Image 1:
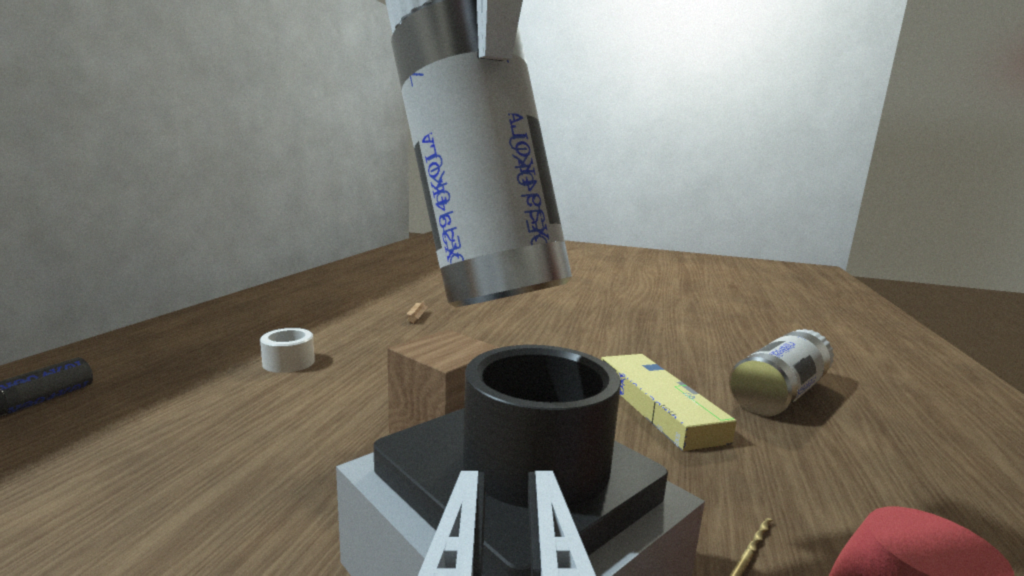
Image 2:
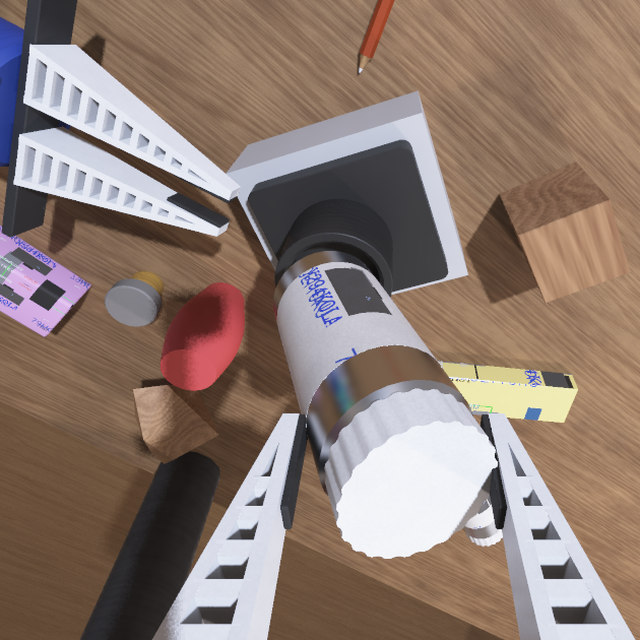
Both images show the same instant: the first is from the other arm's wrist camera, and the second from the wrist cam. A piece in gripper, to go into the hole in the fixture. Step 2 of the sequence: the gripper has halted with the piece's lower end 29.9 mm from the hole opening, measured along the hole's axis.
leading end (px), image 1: (511, 295)
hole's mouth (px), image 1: (542, 372)
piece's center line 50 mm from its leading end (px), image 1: (479, 149)
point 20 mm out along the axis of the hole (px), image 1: (546, 319)
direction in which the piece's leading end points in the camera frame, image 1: [0.21, 0.98, 0.02]
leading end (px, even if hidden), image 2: (325, 297)
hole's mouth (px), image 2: (333, 284)
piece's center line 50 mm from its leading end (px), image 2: (358, 365)
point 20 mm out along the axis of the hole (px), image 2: (329, 310)
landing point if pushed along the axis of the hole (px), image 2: (332, 259)
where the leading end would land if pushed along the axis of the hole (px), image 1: (506, 376)
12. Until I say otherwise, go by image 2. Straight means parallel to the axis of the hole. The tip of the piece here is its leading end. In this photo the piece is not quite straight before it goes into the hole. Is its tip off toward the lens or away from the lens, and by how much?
Away from the lens, 12°
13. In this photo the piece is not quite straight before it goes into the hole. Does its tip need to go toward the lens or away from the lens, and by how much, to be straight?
Toward the lens, 12°
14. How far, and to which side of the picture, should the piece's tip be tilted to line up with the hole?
17° to the right
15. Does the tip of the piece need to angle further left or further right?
Further right
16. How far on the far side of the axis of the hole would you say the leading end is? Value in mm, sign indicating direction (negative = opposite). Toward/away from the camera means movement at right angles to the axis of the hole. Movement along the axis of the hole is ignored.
-14
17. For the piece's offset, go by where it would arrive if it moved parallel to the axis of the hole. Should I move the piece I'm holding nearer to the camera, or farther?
I should move it farther.
